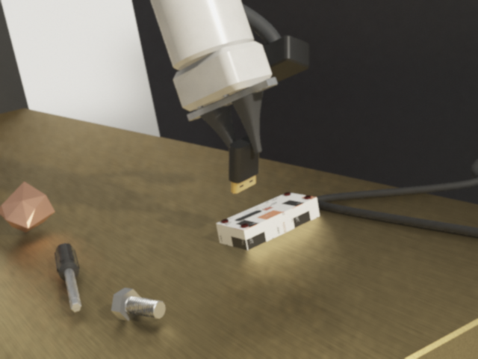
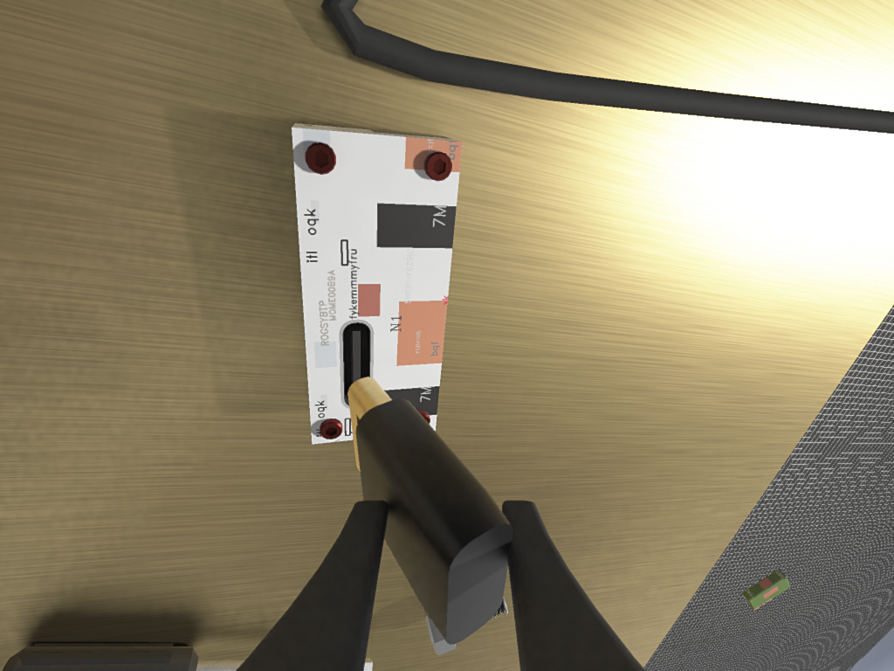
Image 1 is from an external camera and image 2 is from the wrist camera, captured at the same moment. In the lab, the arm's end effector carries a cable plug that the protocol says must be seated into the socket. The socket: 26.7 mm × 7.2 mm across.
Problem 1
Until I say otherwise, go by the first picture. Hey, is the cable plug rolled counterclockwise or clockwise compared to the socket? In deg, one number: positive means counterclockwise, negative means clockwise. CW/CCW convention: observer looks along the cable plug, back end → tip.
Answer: 5

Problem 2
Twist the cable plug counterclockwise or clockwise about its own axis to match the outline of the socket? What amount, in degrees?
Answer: Clockwise, 5°

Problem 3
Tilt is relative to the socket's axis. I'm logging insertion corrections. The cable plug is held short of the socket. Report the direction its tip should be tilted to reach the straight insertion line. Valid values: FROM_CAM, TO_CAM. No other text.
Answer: TO_CAM

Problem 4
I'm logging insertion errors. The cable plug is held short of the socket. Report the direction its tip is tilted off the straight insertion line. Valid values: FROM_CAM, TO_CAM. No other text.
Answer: FROM_CAM

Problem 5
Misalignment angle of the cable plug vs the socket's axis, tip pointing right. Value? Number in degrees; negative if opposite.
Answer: -10

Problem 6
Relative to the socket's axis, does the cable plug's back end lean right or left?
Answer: Right
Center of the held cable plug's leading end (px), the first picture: (243, 187)
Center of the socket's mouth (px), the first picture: (248, 215)
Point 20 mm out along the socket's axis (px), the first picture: (244, 193)
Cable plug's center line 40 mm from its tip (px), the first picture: (244, 144)
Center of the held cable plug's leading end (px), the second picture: (366, 425)
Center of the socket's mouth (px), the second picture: (356, 366)
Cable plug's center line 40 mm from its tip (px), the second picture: (469, 574)
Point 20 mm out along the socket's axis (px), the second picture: (363, 411)
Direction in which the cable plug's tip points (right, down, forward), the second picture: [-0.55, -0.44, 0.71]
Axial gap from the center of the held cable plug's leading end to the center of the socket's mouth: 25.2 mm
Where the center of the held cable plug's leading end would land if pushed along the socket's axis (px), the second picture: (357, 366)
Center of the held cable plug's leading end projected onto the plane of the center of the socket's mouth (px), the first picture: (248, 215)
